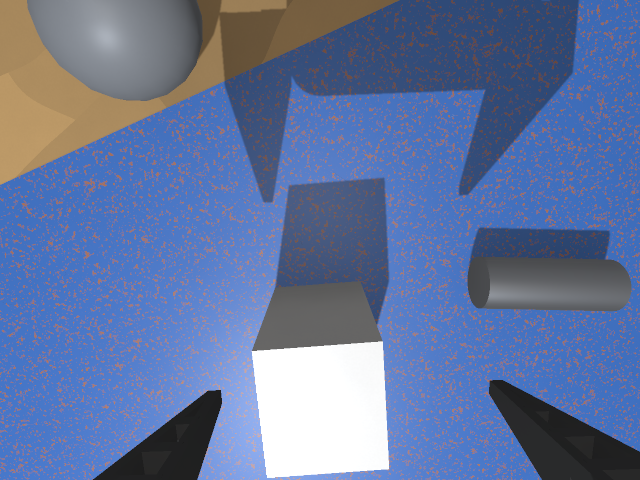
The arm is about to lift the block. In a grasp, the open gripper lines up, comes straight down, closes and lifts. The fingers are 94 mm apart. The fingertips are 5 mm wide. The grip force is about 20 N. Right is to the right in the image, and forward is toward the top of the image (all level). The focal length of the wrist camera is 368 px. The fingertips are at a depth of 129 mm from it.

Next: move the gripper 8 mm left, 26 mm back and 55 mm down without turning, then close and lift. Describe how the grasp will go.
It's held firmly, and lifts cleanly.

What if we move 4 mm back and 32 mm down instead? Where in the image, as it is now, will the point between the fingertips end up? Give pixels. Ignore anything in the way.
(348, 356)

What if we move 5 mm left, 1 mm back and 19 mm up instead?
(344, 432)

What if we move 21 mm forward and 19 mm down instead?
(351, 313)

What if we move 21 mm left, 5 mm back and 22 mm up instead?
(291, 450)

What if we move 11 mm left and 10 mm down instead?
(324, 376)

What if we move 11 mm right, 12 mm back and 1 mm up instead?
(385, 422)

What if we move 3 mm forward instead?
(355, 384)
